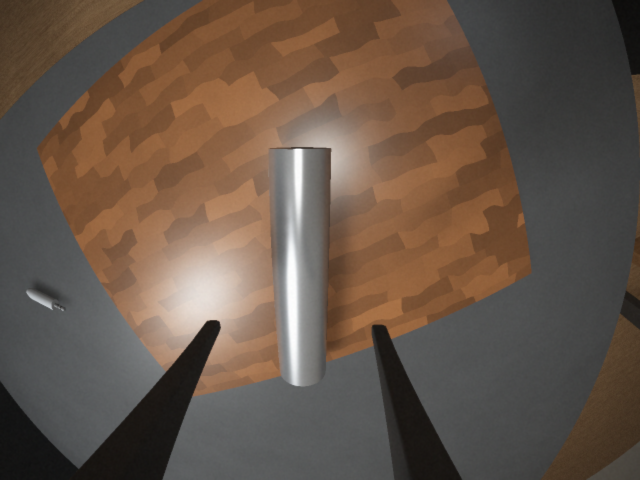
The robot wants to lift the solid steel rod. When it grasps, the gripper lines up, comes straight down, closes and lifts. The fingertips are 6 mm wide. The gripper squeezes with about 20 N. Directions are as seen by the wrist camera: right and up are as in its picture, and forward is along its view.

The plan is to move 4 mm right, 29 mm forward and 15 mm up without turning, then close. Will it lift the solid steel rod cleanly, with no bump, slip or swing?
Yes.

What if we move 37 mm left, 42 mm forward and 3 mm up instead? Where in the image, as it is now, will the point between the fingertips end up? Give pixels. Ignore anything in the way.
(239, 302)

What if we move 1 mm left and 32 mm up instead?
(290, 258)

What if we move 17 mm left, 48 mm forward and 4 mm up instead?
(273, 299)

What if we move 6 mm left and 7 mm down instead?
(282, 342)

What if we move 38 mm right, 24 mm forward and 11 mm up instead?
(369, 294)

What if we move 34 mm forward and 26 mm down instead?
(299, 353)

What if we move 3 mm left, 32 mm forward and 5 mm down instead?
(294, 320)
